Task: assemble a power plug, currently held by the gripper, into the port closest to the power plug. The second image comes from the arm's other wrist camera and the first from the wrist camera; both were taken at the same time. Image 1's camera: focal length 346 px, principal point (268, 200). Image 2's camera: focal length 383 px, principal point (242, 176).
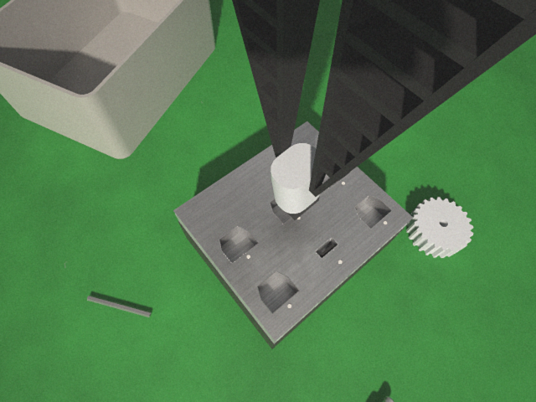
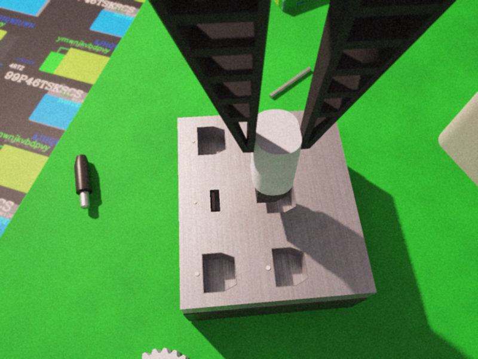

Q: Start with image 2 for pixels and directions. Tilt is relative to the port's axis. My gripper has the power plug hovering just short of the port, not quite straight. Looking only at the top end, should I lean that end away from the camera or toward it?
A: Toward the camera.

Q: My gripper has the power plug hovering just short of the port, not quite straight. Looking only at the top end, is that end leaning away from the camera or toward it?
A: Away from the camera.

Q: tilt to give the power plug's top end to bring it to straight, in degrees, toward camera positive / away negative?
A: +8°

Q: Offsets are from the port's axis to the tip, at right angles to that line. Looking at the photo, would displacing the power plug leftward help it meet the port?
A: No

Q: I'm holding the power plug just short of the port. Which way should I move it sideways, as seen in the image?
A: Right.

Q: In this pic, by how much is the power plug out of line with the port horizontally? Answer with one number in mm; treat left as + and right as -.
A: +5.9 mm

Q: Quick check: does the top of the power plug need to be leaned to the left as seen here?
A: No.

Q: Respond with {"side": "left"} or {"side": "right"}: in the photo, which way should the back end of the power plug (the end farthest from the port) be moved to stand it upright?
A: {"side": "right"}

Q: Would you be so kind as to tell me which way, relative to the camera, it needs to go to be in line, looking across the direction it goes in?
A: Away from the camera
